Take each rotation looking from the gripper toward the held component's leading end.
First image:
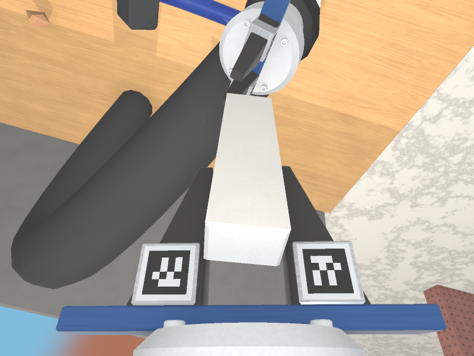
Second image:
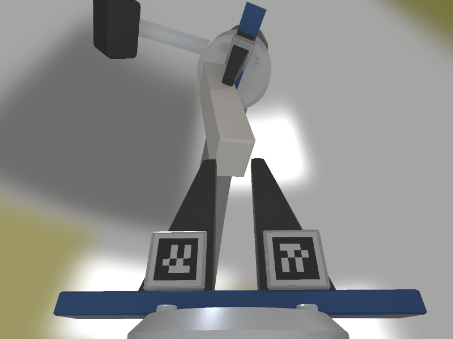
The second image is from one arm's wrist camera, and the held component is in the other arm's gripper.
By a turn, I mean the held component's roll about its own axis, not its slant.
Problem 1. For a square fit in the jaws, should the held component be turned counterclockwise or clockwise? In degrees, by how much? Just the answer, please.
8 deg counterclockwise
